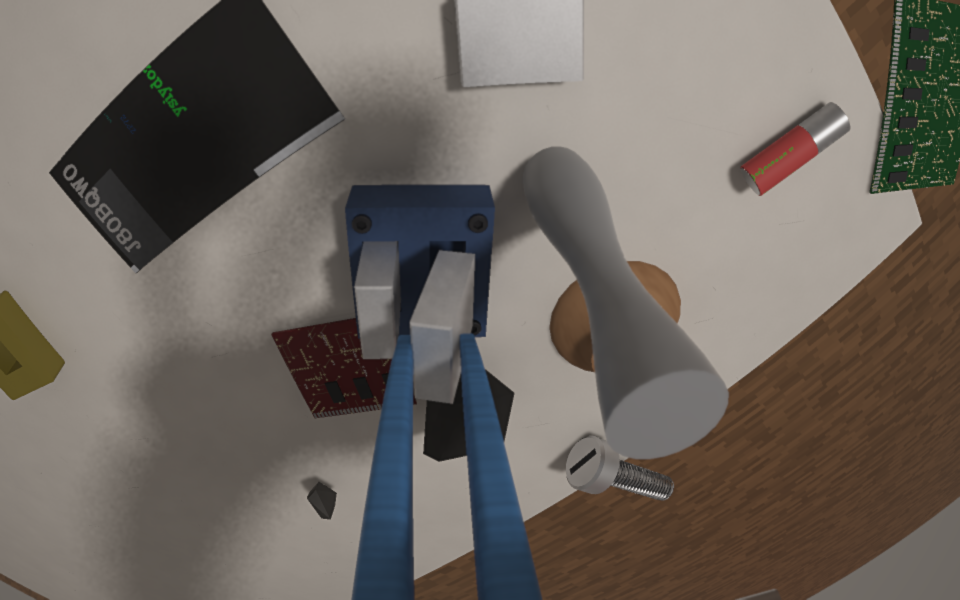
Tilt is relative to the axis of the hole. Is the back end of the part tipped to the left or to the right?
left
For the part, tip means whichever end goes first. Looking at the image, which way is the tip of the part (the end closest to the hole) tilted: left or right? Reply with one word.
right
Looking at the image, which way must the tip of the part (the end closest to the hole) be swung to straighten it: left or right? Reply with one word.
left
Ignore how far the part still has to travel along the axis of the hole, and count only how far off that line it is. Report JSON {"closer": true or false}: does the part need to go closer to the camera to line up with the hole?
{"closer": false}
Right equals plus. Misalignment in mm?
3 mm
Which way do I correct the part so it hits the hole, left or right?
left
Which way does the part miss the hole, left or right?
right
